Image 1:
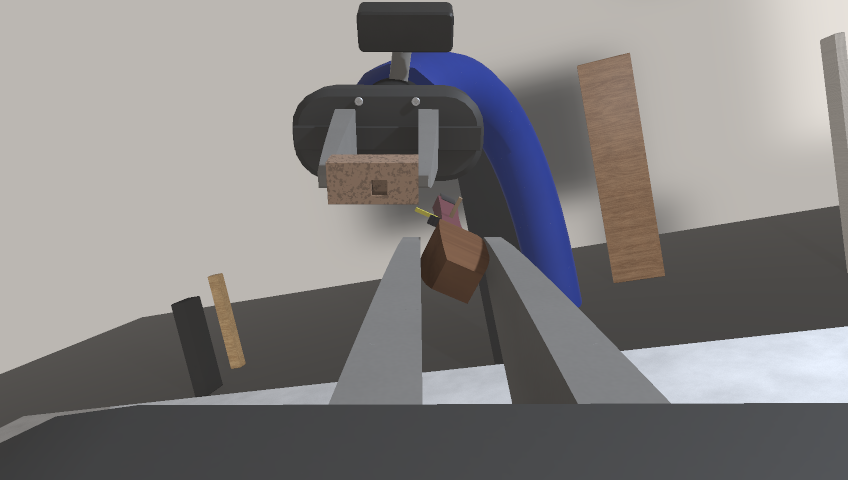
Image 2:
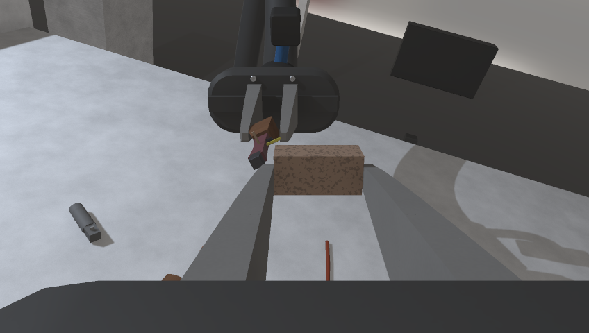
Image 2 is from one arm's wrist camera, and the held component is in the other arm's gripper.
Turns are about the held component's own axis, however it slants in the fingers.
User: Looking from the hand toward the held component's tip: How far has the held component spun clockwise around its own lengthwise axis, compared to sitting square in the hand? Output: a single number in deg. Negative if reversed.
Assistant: +25
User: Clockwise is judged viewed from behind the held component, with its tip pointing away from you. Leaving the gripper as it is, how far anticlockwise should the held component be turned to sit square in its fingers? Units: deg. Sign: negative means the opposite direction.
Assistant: +25
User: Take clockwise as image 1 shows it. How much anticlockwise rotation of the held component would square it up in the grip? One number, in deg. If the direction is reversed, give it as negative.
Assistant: +25
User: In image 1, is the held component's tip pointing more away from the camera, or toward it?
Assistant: away
